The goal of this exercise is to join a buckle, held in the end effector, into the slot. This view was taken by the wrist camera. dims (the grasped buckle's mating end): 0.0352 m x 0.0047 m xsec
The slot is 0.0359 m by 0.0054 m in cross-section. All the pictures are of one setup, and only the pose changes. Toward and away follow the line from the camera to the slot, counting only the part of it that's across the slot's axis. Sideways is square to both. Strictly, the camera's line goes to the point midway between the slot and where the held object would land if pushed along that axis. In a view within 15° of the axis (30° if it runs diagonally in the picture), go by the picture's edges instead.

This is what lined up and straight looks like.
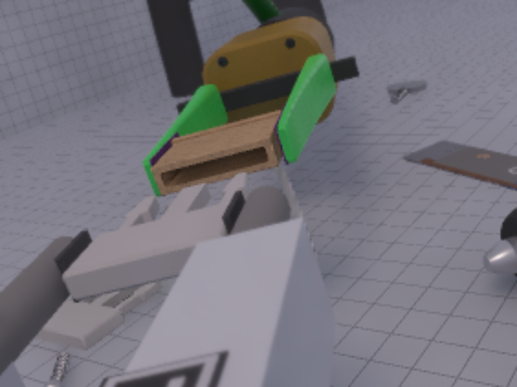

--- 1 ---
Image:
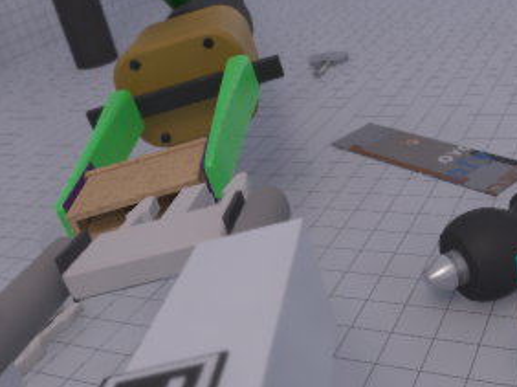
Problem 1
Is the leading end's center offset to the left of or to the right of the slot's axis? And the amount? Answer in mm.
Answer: 15 mm right
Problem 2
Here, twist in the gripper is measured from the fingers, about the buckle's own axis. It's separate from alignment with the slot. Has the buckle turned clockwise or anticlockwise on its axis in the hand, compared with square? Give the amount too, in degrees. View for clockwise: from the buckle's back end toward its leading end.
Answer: 0°
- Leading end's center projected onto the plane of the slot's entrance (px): (198, 189)

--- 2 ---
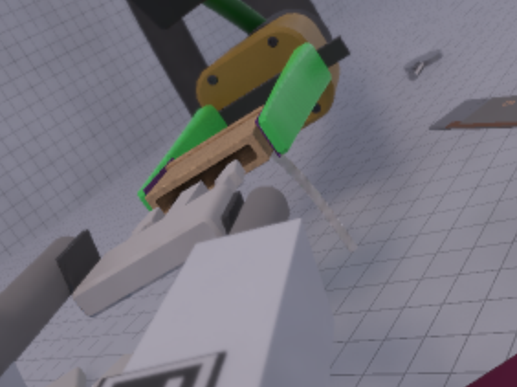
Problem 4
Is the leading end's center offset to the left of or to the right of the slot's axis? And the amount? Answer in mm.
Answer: 0 mm
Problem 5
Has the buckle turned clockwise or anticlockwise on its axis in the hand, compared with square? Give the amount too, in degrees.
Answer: 16° anticlockwise
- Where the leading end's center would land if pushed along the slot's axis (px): (205, 179)

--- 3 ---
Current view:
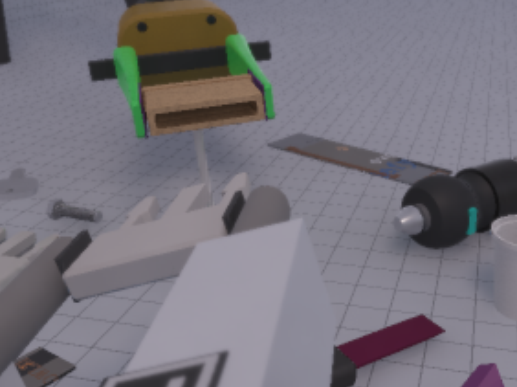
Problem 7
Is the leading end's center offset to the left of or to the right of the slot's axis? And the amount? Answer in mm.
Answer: 11 mm left
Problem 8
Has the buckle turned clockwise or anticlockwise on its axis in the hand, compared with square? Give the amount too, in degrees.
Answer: 0°
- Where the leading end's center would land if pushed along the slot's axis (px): (184, 145)

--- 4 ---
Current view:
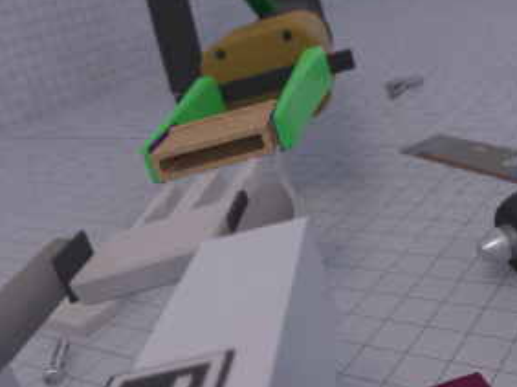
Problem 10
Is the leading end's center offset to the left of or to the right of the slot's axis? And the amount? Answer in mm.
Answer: 7 mm right
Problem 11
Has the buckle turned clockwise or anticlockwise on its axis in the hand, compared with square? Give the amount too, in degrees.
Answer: 7° anticlockwise
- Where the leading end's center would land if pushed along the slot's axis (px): (232, 149)

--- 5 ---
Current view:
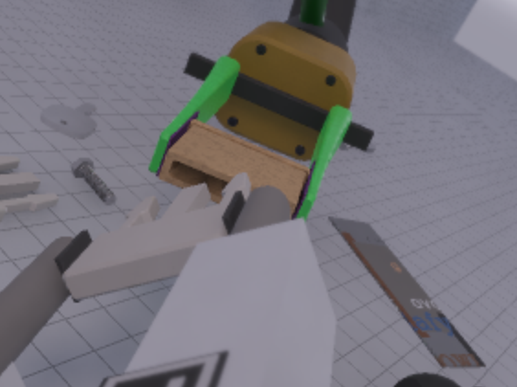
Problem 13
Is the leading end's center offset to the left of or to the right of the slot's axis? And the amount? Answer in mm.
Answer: 8 mm left
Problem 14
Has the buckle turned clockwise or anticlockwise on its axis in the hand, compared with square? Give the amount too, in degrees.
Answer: 0°
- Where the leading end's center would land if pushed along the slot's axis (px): (200, 188)

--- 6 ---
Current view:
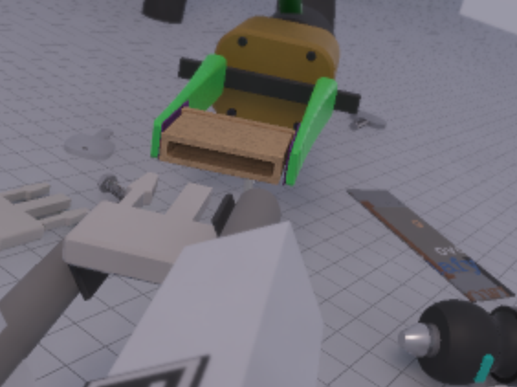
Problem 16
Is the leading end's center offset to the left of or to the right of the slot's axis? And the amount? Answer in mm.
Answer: 0 mm
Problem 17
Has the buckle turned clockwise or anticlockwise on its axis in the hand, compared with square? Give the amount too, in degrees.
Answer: 29° clockwise
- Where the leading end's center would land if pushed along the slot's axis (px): (221, 159)

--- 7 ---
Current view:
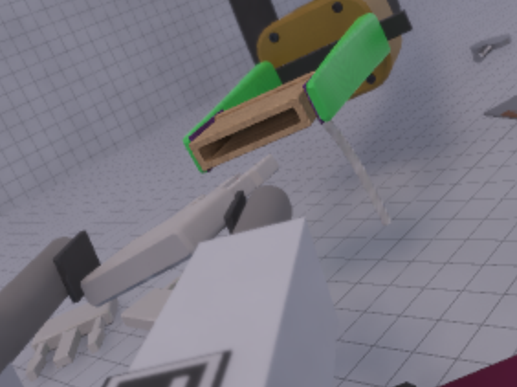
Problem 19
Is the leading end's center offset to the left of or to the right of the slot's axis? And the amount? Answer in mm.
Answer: 4 mm right
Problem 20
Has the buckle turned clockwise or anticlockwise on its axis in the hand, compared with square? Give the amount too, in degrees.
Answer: 19° anticlockwise
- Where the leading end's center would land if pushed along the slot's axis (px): (260, 155)
